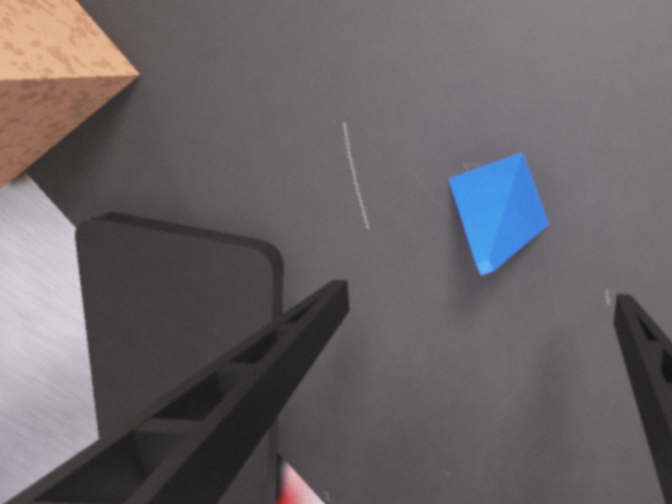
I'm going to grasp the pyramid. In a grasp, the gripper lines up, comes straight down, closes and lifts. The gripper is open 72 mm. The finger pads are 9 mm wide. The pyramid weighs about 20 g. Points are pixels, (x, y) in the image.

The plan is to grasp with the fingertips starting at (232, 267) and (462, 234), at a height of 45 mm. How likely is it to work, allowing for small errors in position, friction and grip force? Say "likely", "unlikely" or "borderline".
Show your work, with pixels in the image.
Way in: a finger hits the pyramid at (471, 246).
Answer: unlikely
